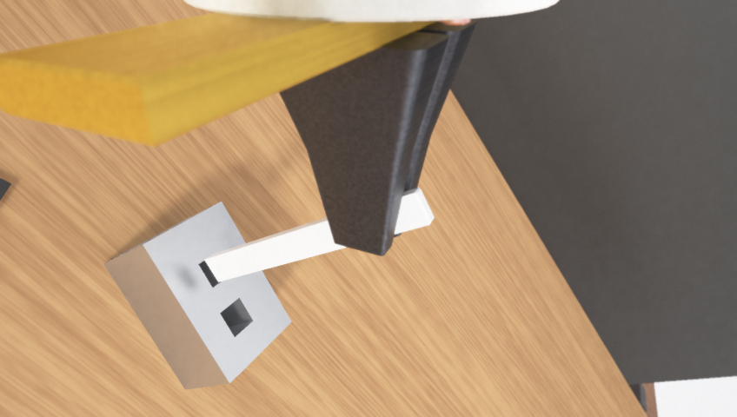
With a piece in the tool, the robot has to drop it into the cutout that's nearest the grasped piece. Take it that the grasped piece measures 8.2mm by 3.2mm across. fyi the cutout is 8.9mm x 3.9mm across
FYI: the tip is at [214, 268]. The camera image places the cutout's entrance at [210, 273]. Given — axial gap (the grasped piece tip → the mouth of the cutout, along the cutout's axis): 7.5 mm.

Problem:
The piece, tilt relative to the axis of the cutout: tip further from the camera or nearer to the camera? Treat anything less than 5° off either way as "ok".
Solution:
ok
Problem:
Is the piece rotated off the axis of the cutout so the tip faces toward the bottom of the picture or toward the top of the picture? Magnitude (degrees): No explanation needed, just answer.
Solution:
Up, 3°
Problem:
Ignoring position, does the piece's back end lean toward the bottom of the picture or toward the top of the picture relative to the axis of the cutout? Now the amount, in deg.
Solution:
Down, 3°
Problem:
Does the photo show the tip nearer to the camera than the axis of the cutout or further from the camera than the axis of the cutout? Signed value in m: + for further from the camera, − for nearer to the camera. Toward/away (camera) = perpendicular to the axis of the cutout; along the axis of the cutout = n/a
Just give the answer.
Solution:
-0.004
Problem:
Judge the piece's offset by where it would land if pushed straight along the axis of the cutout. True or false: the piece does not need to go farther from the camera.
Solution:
False
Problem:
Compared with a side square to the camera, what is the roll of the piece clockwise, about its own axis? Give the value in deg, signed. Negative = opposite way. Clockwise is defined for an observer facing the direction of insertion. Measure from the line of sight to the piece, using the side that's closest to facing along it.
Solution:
-19
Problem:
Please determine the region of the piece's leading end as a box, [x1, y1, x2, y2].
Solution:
[205, 256, 222, 280]
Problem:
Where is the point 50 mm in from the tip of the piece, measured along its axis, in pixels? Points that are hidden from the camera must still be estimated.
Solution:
[335, 232]
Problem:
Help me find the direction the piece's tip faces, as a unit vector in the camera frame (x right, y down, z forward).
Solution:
[-0.80, 0.25, 0.55]
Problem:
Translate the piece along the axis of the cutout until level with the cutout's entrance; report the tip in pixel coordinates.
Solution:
[200, 273]
